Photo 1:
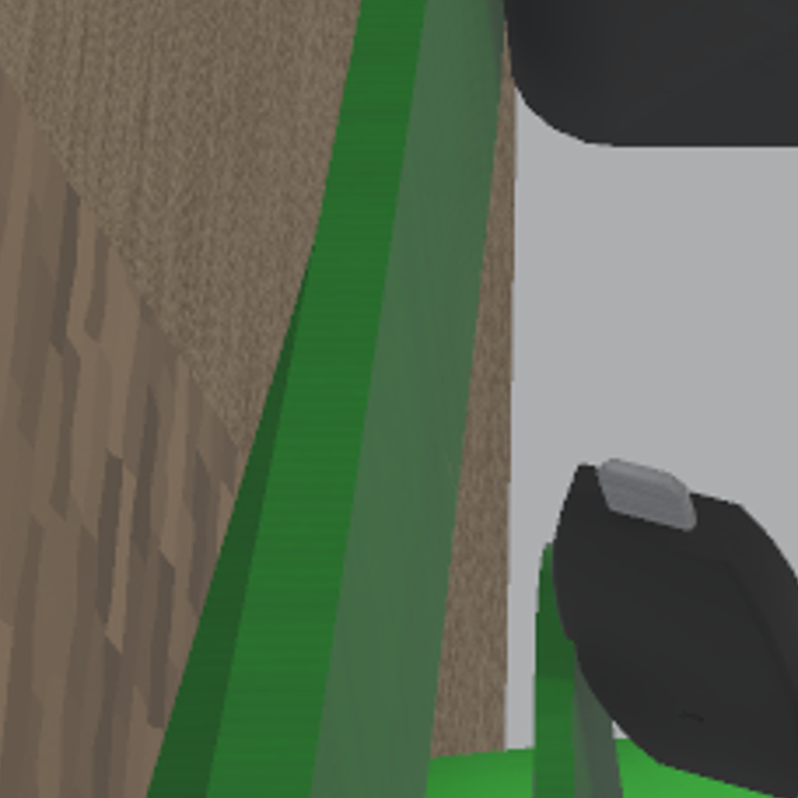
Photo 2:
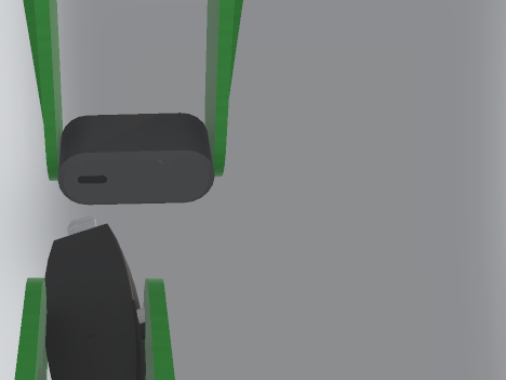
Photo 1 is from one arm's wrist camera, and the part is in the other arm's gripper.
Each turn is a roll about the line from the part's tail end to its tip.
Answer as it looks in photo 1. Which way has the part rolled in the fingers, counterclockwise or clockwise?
clockwise
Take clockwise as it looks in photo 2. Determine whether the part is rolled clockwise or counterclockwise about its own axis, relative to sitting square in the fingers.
counterclockwise
